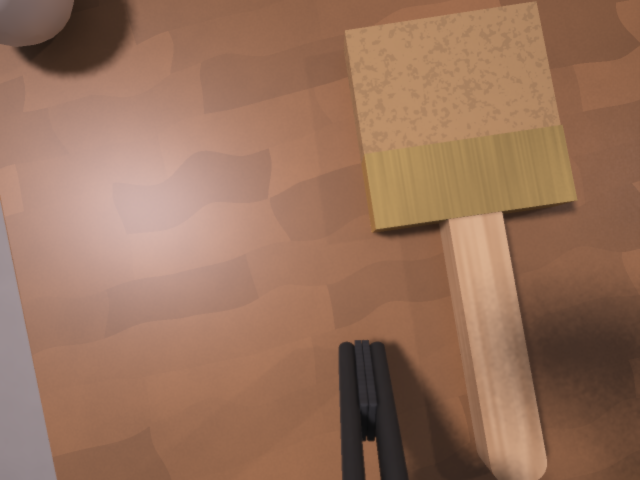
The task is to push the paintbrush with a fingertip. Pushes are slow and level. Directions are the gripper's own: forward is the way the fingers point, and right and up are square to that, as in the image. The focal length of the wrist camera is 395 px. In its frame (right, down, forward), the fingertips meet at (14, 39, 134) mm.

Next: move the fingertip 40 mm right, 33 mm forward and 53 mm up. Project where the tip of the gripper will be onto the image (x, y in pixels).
(475, 174)

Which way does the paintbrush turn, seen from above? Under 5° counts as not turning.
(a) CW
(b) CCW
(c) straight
c

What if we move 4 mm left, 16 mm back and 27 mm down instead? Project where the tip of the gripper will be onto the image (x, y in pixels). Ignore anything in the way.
(350, 451)

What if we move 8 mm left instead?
(335, 356)

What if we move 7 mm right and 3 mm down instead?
(382, 363)
